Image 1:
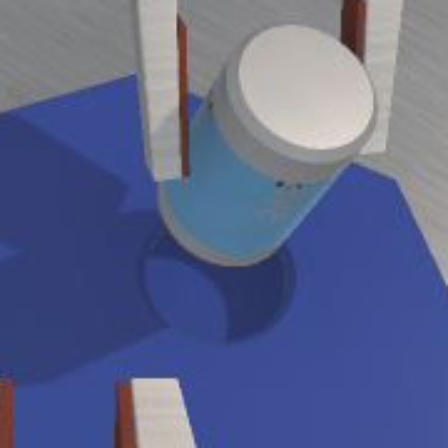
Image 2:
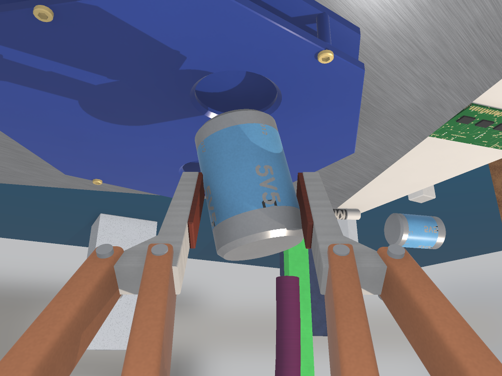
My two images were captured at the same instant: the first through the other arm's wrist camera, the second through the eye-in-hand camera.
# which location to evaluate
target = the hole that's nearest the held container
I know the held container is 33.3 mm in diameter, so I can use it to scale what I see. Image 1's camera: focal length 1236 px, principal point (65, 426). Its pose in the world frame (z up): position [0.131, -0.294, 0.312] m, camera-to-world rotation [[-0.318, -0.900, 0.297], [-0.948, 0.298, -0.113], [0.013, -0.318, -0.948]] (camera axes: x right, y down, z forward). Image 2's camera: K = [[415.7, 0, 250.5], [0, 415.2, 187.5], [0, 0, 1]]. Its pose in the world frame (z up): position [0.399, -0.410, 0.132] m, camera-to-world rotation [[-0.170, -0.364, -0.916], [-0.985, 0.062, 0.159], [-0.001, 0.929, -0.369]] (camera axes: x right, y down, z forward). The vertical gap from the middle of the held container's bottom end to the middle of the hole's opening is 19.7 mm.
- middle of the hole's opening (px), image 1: (216, 273)
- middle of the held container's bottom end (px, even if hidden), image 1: (221, 208)
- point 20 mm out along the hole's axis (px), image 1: (227, 236)
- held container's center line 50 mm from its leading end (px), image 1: (306, 87)
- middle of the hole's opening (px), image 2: (236, 99)
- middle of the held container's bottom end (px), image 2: (234, 129)
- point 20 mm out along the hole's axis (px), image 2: (235, 139)
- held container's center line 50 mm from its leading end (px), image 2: (262, 248)
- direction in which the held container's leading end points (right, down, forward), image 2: [-0.22, -0.91, 0.35]
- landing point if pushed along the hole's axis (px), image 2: (235, 88)
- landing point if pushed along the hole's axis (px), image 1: (211, 245)

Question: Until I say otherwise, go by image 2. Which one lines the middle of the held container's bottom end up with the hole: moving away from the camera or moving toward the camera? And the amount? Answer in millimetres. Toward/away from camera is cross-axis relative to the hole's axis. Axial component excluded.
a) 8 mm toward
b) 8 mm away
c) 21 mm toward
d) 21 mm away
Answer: b

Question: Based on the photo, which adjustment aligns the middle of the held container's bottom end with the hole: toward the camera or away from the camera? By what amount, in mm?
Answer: away, 8 mm

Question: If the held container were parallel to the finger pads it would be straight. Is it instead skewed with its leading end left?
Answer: yes

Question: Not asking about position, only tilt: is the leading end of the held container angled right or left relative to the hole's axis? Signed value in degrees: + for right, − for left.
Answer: -13

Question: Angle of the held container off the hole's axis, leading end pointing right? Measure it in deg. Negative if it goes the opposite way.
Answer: -13

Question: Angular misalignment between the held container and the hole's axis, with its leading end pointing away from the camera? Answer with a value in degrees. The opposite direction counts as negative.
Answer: 0

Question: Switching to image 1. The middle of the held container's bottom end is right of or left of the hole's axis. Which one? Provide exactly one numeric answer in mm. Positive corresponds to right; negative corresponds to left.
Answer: -3

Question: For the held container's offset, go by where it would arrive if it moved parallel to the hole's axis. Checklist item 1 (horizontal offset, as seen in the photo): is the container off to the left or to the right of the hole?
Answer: Left
